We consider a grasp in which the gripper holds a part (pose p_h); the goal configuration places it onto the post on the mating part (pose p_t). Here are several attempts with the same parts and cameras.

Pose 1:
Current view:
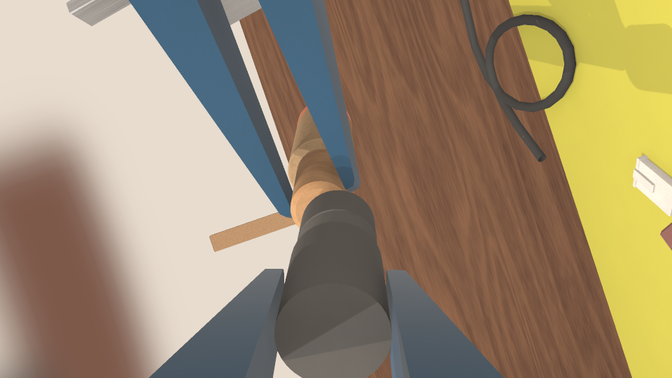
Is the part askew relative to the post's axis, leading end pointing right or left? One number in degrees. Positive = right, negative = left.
2

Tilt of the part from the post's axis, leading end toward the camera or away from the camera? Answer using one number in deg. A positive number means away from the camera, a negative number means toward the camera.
4

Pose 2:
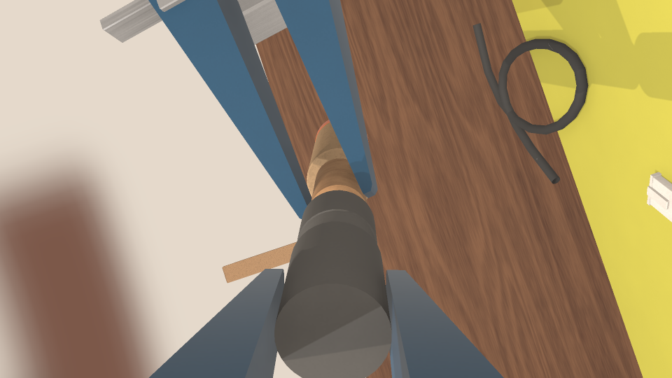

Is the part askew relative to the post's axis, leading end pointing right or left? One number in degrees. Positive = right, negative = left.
0

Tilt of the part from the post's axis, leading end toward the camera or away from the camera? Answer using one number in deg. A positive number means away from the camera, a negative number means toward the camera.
0
